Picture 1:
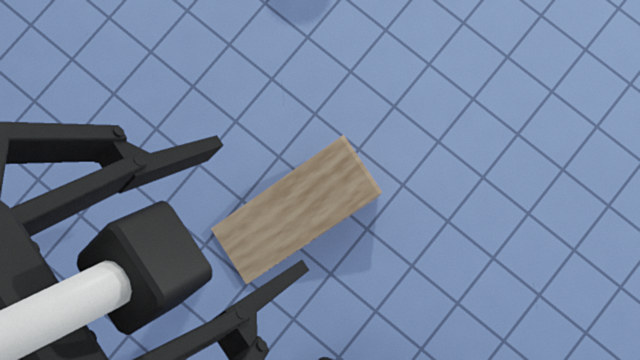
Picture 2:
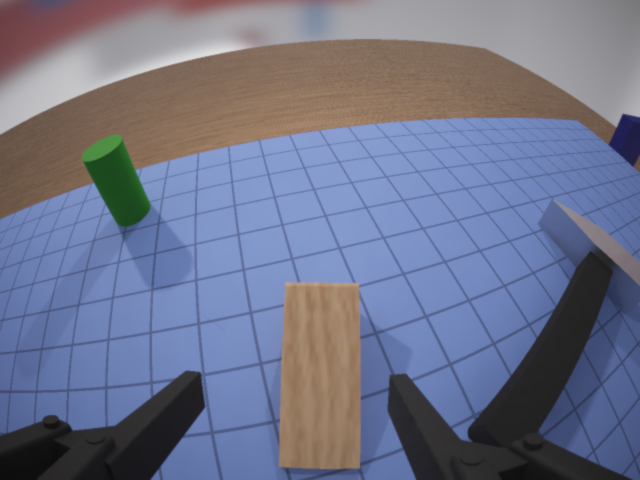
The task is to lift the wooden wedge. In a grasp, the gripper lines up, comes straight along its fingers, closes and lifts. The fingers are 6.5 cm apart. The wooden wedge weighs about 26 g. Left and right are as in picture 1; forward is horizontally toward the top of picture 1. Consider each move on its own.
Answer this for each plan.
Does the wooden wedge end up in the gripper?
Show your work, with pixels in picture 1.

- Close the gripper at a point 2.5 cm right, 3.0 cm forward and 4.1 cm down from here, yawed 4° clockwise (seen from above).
Open fingertips: (277, 108) and (339, 211)
Their height above the table: 0.0 cm
Way in: a finger hits the wooden wedge at (304, 231).
Answer: No

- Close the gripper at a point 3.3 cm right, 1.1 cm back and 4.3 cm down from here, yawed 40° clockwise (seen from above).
Open fingertips: (316, 297) and (327, 175)
Their height above the table: -0.2 cm
Way in: a finger hits the wooden wedge at (298, 167).
Answer: No
